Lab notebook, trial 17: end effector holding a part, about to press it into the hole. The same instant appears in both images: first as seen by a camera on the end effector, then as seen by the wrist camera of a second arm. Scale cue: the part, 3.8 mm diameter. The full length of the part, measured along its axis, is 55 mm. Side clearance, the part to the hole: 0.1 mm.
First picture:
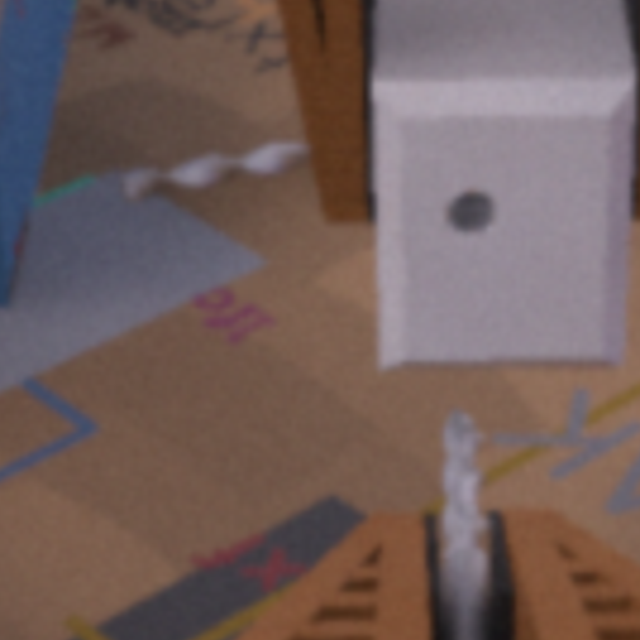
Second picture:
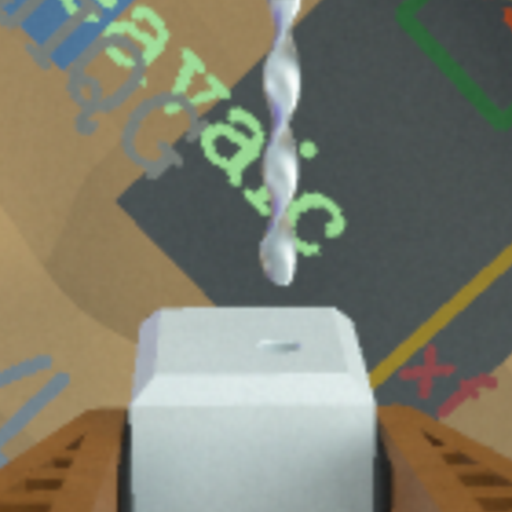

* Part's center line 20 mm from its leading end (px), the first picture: (466, 515)
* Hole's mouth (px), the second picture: (278, 346)
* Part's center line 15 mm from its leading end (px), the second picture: (280, 143)
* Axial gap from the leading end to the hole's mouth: 0.1 cm
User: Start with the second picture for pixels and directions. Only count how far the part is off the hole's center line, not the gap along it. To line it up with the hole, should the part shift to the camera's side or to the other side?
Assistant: the camera's side
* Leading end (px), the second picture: (277, 279)
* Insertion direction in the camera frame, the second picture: [0.01, 0.94, 0.33]
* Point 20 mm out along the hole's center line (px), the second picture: (279, 133)
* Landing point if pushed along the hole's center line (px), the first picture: (464, 418)
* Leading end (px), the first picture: (464, 427)
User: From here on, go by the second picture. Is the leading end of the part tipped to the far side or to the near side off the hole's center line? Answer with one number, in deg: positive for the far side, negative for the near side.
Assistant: 11
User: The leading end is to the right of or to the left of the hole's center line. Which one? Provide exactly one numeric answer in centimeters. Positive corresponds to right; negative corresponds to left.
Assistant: 0.0
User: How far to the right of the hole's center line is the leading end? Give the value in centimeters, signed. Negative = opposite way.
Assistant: 0.0
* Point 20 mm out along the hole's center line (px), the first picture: (476, 333)
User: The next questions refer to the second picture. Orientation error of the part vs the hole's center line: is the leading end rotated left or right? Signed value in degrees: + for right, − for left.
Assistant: -1
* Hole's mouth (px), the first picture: (471, 214)
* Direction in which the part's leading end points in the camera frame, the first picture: [0.01, -0.41, 0.91]
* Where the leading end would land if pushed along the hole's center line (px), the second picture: (277, 292)
